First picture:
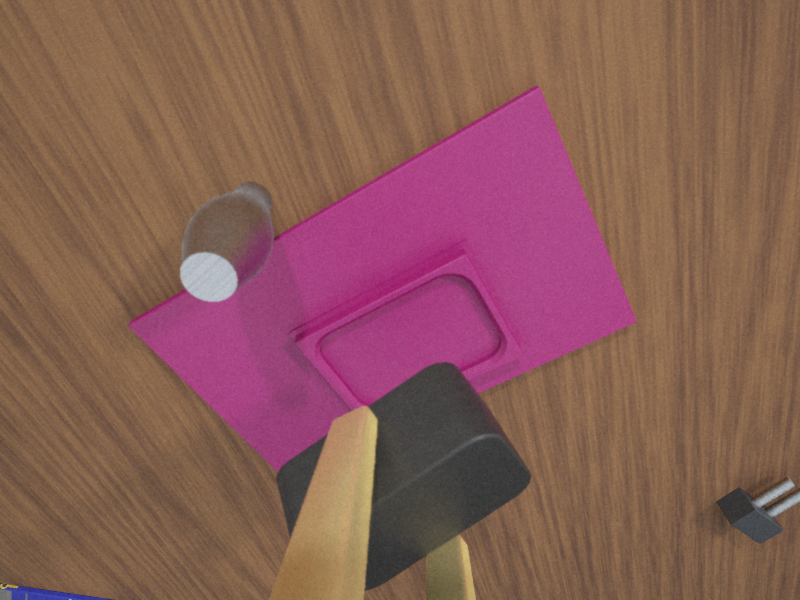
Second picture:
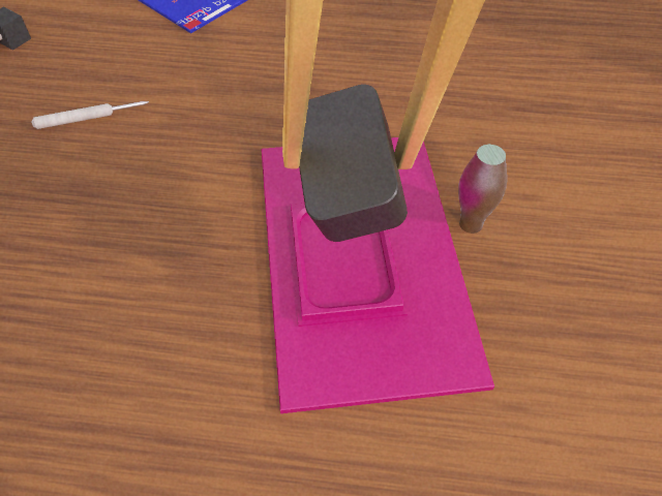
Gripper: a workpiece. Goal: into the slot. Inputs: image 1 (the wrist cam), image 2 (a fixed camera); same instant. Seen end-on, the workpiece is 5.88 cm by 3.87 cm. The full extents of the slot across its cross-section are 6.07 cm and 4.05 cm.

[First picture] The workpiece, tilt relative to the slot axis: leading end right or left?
Left
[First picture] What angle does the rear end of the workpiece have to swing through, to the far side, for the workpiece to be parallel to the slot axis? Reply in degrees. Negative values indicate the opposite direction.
-9.6
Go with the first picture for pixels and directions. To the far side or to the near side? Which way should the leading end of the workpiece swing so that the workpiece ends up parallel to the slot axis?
Far side
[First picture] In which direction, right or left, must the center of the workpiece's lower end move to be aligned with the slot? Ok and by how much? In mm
Right, 9.2 mm
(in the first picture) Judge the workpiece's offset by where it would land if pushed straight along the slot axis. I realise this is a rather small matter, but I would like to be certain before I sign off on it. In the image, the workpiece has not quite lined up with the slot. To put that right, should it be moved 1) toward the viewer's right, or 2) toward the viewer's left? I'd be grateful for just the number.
1
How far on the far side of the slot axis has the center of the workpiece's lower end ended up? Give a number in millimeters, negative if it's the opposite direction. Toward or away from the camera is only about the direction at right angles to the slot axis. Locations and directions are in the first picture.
-1.6
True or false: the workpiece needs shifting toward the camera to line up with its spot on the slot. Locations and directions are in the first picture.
False
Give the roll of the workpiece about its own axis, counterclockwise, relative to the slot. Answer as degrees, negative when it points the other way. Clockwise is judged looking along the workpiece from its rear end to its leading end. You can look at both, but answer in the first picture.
0.3
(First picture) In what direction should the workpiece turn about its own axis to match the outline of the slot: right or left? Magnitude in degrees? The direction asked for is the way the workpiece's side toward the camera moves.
Right, 0.3°
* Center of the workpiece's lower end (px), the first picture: (387, 442)
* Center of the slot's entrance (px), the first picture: (411, 350)
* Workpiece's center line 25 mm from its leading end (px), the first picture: (421, 519)
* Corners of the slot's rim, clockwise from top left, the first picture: (310, 346), (460, 269), (509, 353), (369, 418)
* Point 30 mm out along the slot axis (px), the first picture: (416, 406)
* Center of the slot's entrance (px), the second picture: (343, 251)
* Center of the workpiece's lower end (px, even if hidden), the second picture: (355, 177)
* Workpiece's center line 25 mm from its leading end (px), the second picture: (342, 149)
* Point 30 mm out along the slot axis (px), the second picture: (344, 213)
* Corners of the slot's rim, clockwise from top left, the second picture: (298, 208), (374, 202), (394, 298), (309, 307)
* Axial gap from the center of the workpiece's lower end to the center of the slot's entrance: 46.4 mm
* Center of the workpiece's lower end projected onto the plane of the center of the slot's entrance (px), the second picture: (352, 238)
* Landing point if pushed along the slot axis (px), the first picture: (385, 347)
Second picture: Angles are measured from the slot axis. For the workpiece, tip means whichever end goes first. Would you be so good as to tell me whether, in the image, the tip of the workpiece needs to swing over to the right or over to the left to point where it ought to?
It needs to swing 14.5° over to the left.
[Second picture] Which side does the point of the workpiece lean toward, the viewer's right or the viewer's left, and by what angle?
The viewer's right, 14.5°
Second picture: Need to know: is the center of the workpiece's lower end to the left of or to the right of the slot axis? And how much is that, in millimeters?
Right, 4.4 mm
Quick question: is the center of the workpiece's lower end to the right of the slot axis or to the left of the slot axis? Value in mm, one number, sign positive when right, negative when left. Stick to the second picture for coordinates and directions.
4.4
